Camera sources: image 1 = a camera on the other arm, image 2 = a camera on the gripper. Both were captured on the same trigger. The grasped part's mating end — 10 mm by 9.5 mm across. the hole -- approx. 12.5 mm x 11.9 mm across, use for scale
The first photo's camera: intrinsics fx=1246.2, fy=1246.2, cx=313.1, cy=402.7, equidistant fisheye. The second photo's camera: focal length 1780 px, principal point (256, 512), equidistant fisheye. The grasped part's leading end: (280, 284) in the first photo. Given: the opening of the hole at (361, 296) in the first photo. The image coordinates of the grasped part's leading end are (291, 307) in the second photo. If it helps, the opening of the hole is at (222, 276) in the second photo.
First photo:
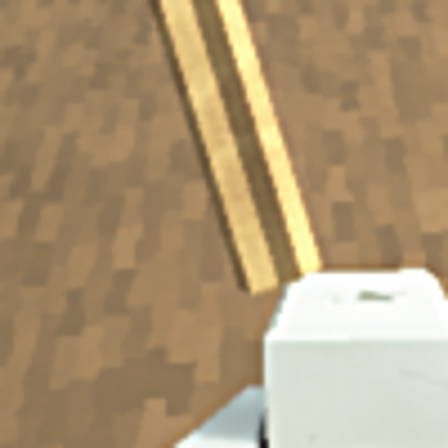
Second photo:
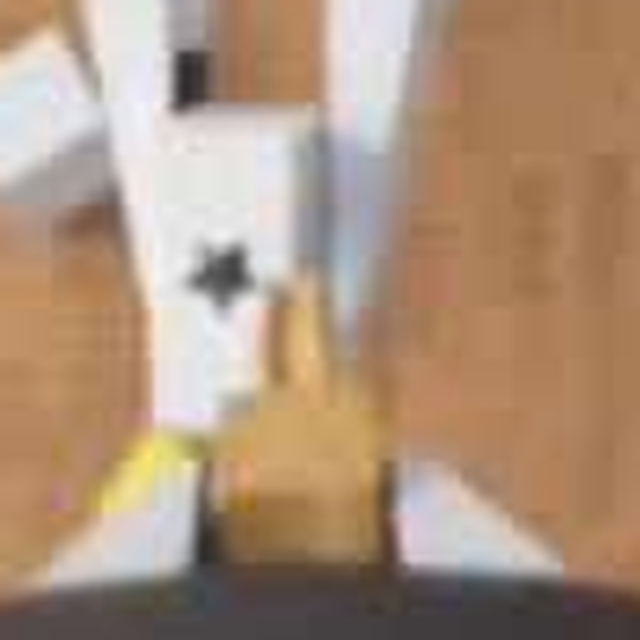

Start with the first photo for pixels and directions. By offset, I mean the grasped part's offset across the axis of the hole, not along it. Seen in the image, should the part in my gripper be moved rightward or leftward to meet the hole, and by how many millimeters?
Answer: Rightward, 9.3 mm
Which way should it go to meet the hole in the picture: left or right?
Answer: Right
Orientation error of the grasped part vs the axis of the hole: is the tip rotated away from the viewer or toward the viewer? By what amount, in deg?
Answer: 1° toward
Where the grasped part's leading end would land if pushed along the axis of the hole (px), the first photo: (281, 294)
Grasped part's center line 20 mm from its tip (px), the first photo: (229, 120)
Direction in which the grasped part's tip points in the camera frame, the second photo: [0.01, -0.34, 0.94]
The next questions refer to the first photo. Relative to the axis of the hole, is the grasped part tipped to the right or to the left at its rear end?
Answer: Left
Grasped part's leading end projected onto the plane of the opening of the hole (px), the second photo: (293, 304)
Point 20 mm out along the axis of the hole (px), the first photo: (356, 121)
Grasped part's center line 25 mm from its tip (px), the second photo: (292, 358)
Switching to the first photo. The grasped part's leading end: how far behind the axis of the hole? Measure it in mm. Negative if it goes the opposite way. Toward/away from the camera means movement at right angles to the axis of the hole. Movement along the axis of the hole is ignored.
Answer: 3.6
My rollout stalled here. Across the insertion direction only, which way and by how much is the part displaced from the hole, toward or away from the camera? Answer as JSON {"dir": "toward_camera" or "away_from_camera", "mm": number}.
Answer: {"dir": "away_from_camera", "mm": 3.6}
